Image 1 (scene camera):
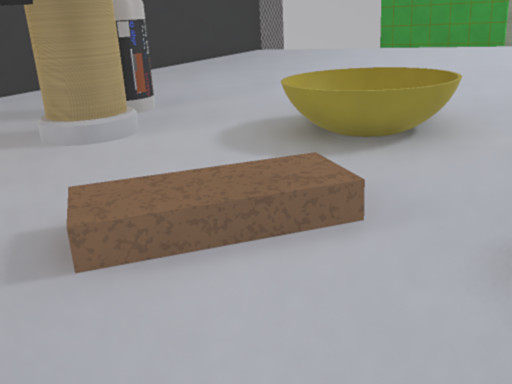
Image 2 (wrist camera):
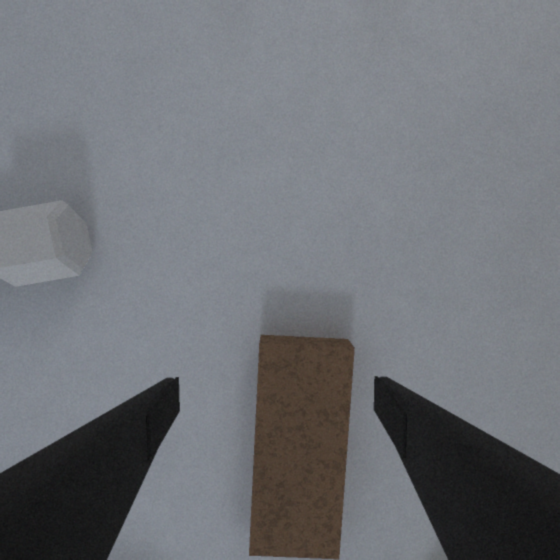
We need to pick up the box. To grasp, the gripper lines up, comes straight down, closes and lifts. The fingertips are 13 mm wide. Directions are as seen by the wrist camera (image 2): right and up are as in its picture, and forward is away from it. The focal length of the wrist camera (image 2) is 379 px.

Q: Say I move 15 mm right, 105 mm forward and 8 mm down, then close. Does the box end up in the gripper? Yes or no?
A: Yes

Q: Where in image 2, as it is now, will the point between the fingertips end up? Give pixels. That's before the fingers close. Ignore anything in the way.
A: (301, 357)

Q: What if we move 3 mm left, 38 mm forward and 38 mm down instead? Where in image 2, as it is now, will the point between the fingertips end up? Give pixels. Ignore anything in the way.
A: (271, 448)

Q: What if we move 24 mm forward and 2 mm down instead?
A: (277, 380)
